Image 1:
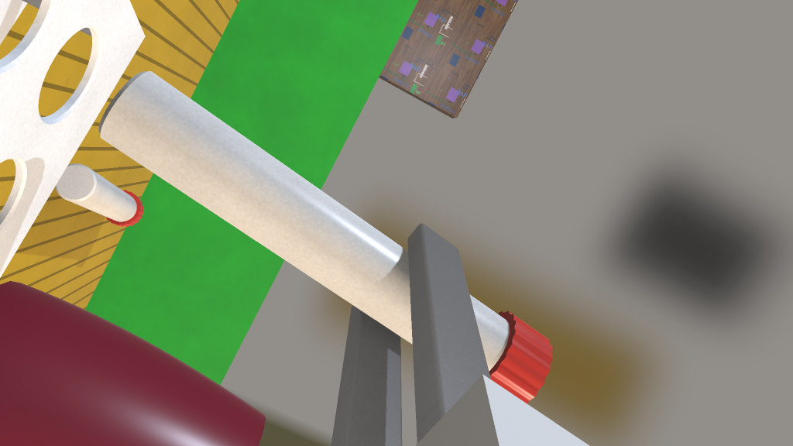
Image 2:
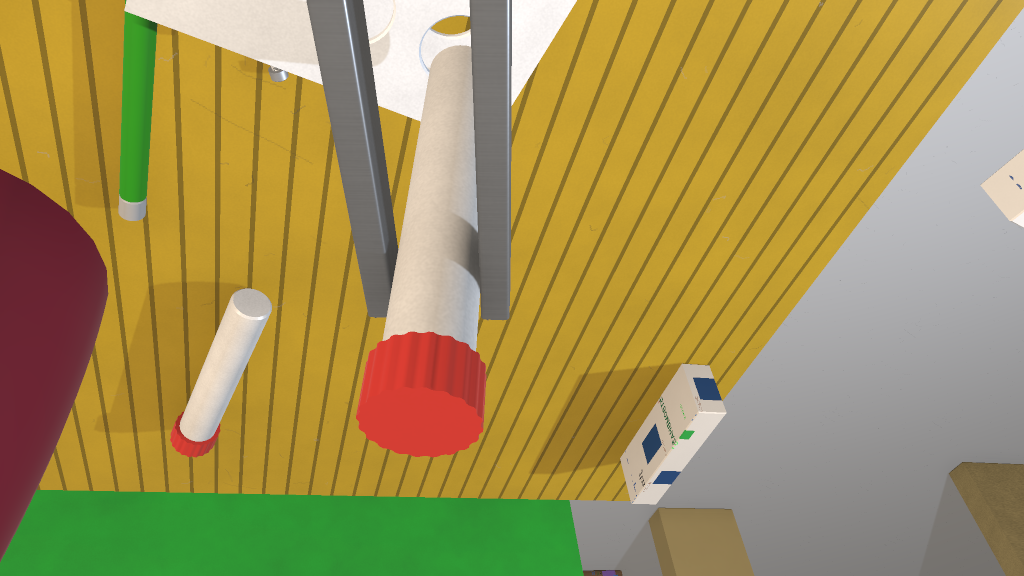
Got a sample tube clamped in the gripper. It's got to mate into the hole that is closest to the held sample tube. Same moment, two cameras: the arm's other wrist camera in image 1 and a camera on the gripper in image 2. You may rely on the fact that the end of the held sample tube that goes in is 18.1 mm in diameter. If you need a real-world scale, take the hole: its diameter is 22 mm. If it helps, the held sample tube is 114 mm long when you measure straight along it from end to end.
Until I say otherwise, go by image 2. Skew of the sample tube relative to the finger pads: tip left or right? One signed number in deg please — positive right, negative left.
0
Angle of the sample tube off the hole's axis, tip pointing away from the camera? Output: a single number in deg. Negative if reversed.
1
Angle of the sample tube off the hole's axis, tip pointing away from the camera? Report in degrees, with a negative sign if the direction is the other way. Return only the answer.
1
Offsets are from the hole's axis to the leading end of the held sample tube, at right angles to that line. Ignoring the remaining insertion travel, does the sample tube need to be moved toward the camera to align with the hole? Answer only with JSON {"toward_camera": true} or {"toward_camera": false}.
{"toward_camera": false}
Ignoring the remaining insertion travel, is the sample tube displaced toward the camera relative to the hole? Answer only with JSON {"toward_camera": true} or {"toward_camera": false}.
{"toward_camera": true}
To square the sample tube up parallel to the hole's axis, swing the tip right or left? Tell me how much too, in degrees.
Left, 8°
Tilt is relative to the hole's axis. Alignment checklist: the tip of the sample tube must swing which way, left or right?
left
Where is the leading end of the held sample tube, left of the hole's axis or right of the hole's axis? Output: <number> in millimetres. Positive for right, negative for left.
0.2
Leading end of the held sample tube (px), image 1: (123,102)
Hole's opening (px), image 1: (72,76)
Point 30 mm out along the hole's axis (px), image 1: (202,141)
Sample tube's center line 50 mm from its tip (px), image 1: (313,232)
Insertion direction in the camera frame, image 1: [-0.88, -0.45, -0.16]
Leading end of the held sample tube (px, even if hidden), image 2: (462,72)
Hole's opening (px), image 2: (459,52)
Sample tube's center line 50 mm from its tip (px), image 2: (448,189)
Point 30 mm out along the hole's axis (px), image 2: (468,112)
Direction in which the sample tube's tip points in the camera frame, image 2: [0.02, -0.73, 0.68]
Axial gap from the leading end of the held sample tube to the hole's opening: 11.8 mm
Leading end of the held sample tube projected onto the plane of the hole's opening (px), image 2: (459,50)
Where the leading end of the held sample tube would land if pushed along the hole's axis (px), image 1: (70,76)
